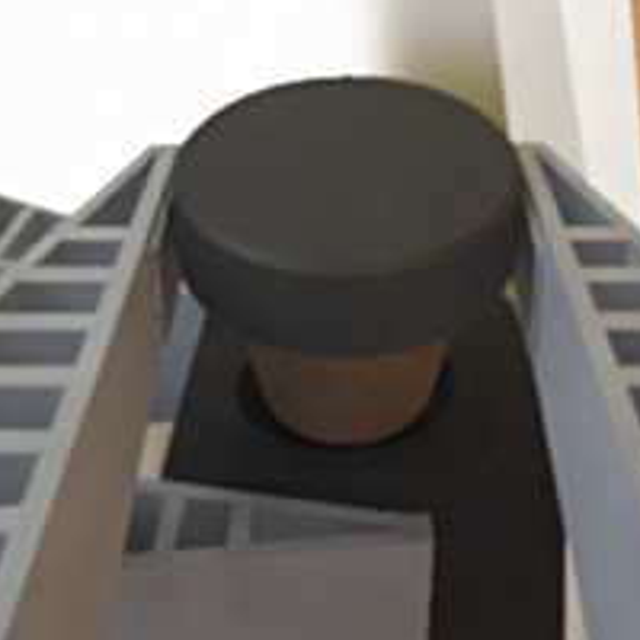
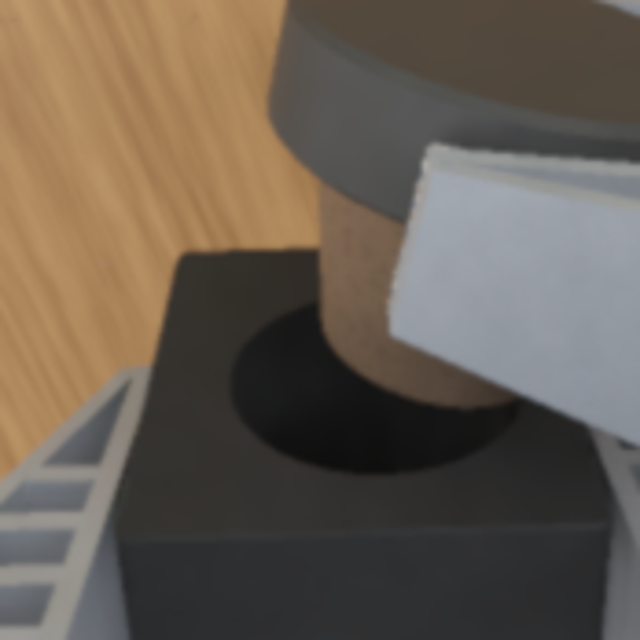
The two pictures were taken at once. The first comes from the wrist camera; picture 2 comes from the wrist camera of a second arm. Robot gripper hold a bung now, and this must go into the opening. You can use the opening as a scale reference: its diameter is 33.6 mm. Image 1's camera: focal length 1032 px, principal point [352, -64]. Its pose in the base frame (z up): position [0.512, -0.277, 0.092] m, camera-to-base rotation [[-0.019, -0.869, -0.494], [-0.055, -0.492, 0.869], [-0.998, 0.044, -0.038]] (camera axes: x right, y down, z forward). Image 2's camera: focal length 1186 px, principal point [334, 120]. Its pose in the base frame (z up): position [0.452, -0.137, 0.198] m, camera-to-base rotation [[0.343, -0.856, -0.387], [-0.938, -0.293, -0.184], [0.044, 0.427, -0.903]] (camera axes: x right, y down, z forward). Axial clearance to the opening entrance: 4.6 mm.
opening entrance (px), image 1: [346, 380]
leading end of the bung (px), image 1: [346, 374]
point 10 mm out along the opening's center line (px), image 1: [344, 318]
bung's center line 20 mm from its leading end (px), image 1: [347, 260]
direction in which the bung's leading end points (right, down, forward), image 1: [0.00, 0.93, 0.36]
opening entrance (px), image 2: [378, 373]
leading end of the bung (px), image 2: [431, 337]
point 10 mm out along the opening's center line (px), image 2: [376, 299]
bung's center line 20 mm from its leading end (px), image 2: [474, 179]
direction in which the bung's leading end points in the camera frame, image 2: [-0.20, 0.90, 0.38]
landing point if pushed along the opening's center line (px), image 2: [431, 371]
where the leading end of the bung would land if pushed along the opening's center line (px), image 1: [347, 404]

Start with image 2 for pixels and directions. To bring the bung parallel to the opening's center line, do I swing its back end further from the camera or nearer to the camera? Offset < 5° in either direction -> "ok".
ok

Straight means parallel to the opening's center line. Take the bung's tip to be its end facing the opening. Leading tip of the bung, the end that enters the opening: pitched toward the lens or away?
Toward the lens

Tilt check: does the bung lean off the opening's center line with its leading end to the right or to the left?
left

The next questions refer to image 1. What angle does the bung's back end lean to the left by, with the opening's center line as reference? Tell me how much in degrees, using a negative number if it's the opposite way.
-1
